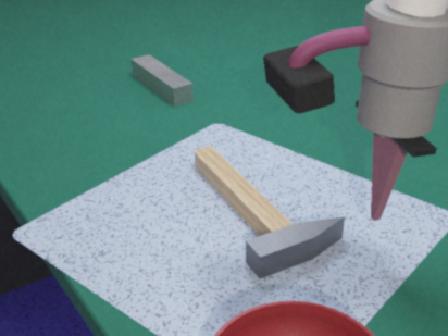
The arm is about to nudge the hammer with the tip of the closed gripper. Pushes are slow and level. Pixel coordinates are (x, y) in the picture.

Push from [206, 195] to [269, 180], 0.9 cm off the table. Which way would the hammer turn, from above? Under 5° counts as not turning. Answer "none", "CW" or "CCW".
CW
